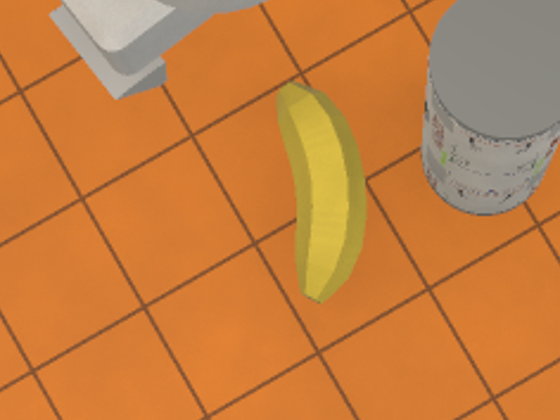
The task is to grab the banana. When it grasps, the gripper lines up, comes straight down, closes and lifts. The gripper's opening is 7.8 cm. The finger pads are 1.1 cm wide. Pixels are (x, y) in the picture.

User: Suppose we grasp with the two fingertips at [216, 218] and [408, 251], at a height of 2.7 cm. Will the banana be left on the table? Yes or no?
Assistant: Yes
